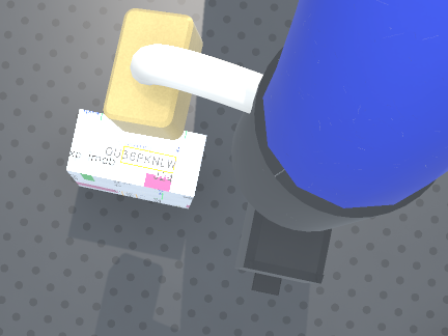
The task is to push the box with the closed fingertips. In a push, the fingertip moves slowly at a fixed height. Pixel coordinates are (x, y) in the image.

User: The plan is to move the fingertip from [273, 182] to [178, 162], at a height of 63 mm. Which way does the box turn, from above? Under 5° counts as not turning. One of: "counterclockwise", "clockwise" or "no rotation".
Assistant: no rotation
